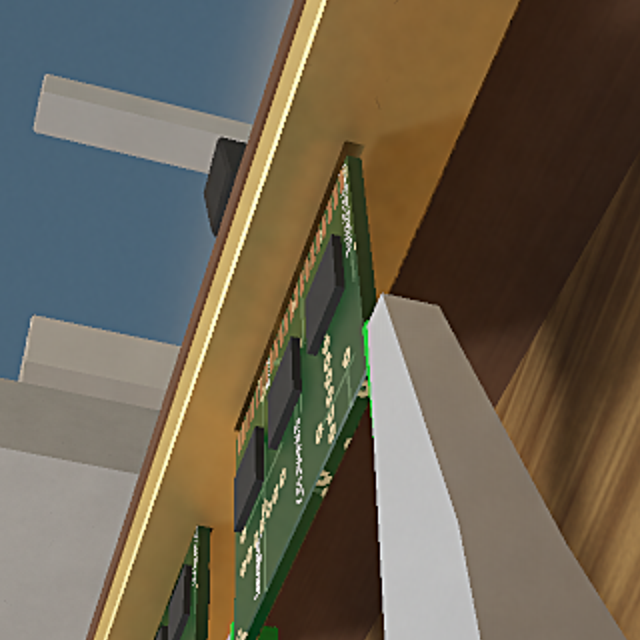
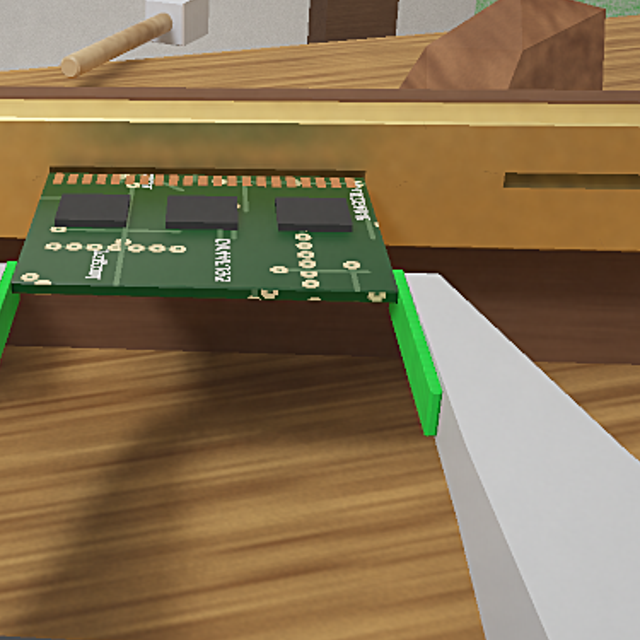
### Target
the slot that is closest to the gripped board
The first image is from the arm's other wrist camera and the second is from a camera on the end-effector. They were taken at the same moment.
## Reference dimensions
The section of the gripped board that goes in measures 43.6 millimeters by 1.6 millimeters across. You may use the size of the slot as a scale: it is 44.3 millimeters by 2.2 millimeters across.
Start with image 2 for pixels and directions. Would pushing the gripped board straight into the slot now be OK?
Yes. It's lined up and straight, so guide it straight in.
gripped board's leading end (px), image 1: (292, 311)
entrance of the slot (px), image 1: (293, 301)
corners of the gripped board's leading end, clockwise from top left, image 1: (345, 156), (360, 159), (248, 440), (236, 438)
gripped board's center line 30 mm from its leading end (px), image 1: (299, 499)
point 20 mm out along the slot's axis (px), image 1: (297, 418)
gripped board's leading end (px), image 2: (204, 180)
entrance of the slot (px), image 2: (205, 175)
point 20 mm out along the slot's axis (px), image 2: (204, 234)
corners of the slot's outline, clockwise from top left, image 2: (49, 166), (365, 170), (364, 185), (50, 180)
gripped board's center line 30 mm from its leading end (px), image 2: (201, 276)
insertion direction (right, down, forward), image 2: [0.10, -0.44, 0.89]
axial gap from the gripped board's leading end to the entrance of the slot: 2 mm
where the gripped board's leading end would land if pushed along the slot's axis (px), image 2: (204, 175)
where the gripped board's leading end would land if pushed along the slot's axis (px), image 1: (292, 302)
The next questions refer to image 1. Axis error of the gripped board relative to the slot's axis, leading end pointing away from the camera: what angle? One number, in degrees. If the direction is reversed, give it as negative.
0
